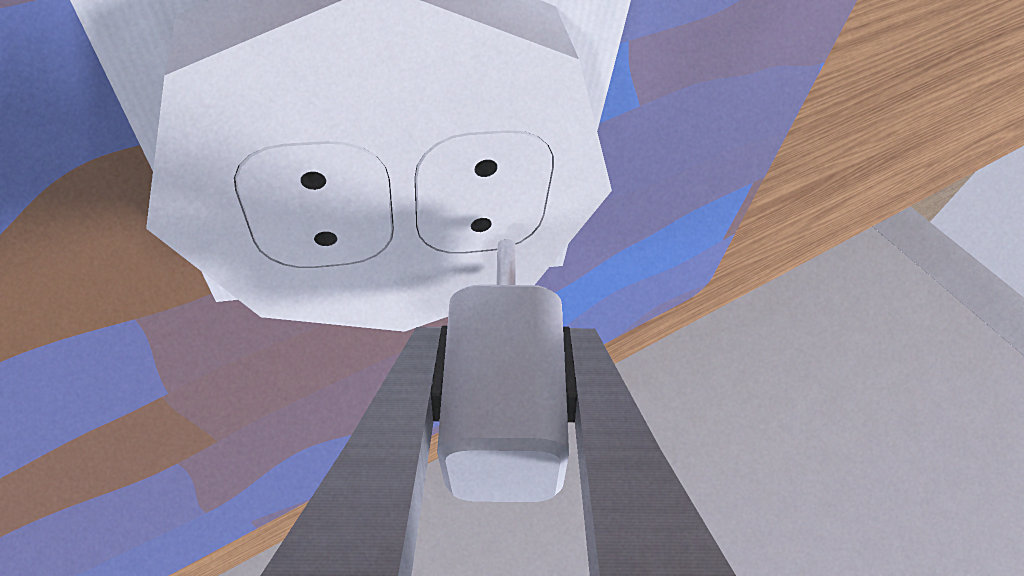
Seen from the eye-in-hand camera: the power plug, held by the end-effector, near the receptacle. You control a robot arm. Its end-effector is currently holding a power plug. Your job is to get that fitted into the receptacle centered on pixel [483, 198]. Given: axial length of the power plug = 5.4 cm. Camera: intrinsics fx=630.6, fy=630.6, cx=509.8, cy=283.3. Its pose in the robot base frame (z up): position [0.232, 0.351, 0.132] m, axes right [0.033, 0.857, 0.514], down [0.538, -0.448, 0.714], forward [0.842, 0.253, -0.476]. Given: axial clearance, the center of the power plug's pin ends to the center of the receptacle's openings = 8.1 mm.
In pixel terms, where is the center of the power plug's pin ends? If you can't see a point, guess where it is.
[506, 268]
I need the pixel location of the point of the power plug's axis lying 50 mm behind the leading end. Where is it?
[503, 457]
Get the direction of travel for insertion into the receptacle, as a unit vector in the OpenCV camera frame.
[-0.20, -0.79, 0.57]
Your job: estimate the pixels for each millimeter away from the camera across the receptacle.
2.9
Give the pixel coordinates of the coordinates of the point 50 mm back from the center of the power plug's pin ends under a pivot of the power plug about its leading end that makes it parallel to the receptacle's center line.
[553, 455]
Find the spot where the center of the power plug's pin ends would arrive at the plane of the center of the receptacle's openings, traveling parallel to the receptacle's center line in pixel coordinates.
[500, 243]
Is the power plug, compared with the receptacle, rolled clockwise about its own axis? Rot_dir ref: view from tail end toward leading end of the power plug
no
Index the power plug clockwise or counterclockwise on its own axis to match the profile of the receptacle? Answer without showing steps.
clockwise
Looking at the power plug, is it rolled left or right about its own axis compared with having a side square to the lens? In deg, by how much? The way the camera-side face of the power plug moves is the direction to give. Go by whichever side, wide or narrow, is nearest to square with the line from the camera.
left, 1 degree
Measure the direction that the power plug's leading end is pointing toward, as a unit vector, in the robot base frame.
[0.08, 0.52, -0.85]
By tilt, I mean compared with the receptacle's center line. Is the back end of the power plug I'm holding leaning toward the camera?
Yes.
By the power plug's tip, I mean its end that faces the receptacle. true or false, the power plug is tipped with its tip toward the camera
false
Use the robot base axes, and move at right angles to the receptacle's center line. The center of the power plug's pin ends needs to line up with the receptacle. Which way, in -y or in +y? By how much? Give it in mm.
-y, 2.7 mm
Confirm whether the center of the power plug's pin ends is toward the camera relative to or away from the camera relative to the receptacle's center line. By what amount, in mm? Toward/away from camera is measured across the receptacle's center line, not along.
away, 18.3 mm
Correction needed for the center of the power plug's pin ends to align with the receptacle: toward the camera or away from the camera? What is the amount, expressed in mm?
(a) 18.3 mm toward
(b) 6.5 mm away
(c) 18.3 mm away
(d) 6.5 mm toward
a
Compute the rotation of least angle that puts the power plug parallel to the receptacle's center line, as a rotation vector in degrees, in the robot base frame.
[-12, 2, 0]
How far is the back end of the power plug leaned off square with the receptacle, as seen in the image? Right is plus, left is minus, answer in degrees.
-12°
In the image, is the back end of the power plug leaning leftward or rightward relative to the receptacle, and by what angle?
Leftward, 12°
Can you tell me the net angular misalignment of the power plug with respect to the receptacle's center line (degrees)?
12 degrees
